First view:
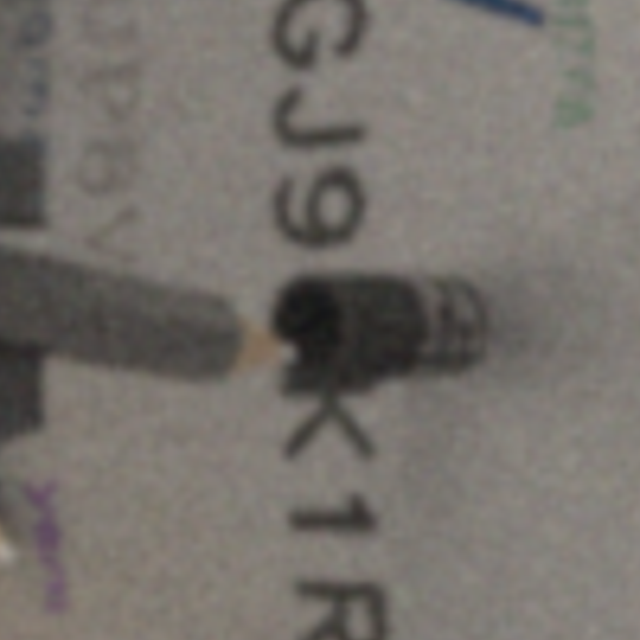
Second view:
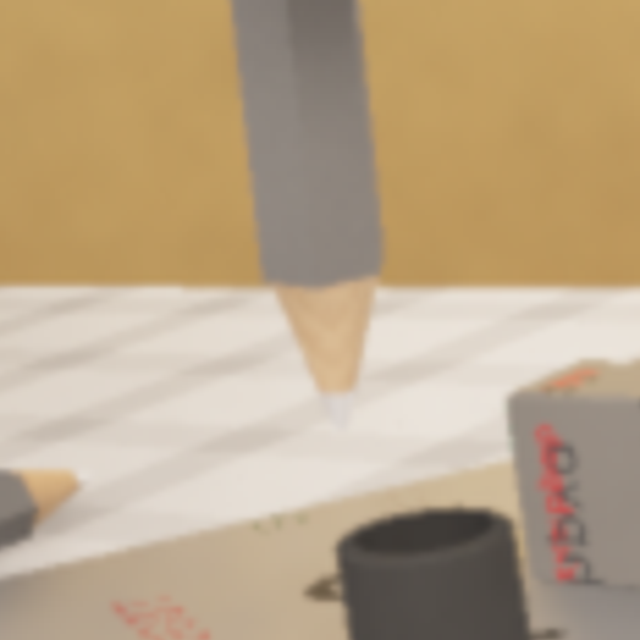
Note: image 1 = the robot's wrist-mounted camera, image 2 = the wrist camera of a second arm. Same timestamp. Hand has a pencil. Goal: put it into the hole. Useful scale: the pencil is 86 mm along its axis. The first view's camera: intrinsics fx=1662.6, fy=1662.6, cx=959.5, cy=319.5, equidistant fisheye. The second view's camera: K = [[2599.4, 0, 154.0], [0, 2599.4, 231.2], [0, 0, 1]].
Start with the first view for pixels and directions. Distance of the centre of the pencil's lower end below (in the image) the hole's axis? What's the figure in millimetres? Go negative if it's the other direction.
3.2
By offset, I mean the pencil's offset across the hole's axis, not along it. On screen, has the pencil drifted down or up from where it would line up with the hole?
Down
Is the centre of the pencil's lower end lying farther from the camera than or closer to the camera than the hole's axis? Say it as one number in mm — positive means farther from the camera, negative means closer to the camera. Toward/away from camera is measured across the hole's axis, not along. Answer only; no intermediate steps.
-4.6
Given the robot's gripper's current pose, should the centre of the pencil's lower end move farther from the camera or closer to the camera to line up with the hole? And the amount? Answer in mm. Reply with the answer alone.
4.6 mm farther
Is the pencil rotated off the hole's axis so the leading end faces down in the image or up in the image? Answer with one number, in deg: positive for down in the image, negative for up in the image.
9
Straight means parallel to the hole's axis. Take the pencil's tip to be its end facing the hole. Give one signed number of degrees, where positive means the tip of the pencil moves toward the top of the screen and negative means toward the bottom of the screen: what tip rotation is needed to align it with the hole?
9
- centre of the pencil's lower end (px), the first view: x=289, y=355
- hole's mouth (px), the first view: x=308, y=329
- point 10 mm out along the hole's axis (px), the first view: x=256, y=330
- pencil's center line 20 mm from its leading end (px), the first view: x=175, y=333
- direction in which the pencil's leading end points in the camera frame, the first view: [0.30, 0.14, 0.94]
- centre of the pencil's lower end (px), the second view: x=341, y=427
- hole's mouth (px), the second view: x=423, y=531
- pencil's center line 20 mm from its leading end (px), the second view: x=316, y=192
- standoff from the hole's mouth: 9.2 mm
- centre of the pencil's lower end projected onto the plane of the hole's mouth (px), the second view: x=358, y=535
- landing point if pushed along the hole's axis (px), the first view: x=336, y=353
